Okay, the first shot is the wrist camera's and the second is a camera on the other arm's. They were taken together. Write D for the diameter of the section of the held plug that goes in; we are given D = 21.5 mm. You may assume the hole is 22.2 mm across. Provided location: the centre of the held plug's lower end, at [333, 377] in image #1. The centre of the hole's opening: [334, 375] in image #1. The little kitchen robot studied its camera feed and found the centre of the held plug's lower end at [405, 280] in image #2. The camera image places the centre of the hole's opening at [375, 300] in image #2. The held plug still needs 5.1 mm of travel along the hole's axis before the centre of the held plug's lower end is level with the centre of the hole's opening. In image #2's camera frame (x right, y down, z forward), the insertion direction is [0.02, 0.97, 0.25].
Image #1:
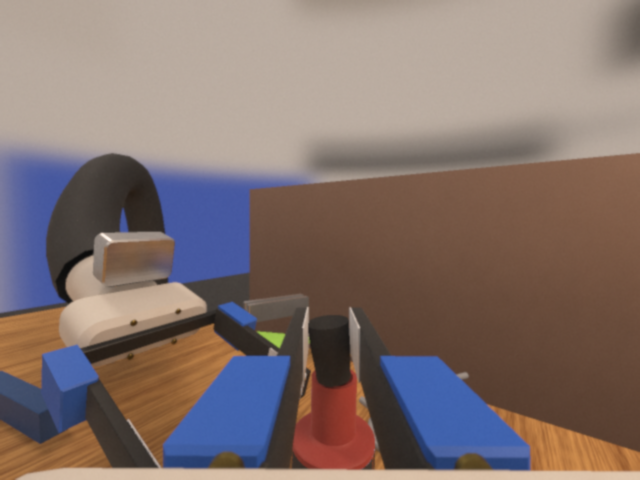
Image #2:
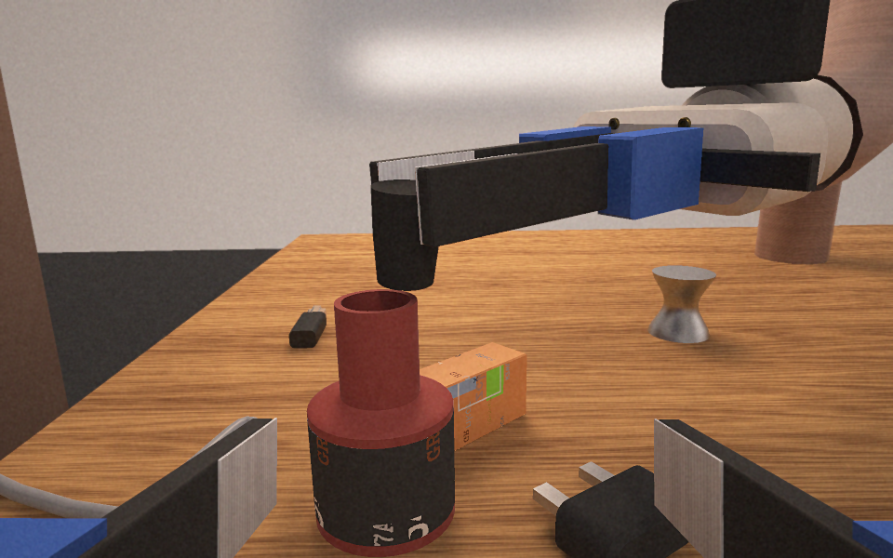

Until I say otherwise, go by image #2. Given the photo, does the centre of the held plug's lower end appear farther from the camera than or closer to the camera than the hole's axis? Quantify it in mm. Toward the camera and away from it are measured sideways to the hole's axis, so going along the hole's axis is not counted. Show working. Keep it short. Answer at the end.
Image #2: bottom at [405, 280], hole at [375, 300]
Image #1: bottom at [333, 377], hole at [334, 375]
Let g be the gap along the axis, d the offset away from image #2's camera, and s the offset to the right in image #2
s ≈ 9.8 mm
In image #2 it looks 6.1 mm out along the axis: 0.96 g + 0.29 d - 0.01 s = 6.1
In image #1 it looks -0.2 mm across the axis (right is positive): 0.91 d - 0.42 s = -0.2
Solving: g = 5.2 mm, d = 4.3 mm
Answer: Farther, 4.3 mm
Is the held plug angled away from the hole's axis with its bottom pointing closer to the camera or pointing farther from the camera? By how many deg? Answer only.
Farther, 6°
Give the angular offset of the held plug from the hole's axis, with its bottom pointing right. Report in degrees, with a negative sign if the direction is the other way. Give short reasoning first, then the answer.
Bottom at [405, 280]
30 mm back along its center line: [407, 189]
If it were straight, that would be at [402, 187]
The difference has a component of 5.2 px right
At about 3.23 px/mm, that's 5.2 / 3.23 = 1.6 mm
Its rear end leans asin(1.6 / 30) = 3° that way, so its bottom points left
Answer: -3
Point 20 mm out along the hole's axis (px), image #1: [334, 342]
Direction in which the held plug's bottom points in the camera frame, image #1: [0.11, 0.99, 0.04]
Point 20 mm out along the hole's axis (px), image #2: [372, 239]
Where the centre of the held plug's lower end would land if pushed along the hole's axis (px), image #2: [406, 295]
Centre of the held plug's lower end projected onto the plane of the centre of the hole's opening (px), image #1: [333, 386]
